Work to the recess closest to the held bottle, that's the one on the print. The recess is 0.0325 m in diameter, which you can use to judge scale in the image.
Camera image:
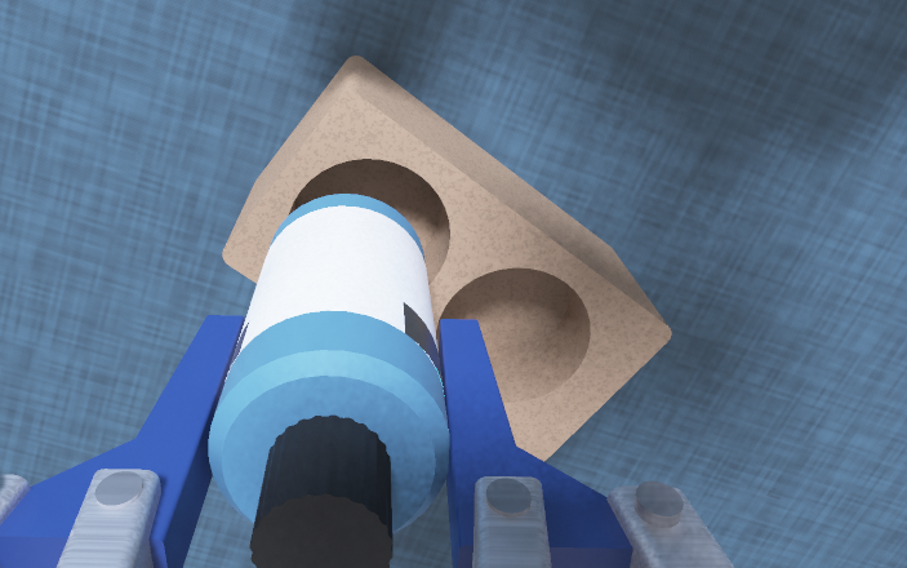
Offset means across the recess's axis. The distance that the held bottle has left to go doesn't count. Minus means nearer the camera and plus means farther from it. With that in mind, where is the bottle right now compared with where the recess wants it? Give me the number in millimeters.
+0.9 mm
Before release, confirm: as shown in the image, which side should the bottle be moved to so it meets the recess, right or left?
Right
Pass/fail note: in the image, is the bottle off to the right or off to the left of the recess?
Off to the left
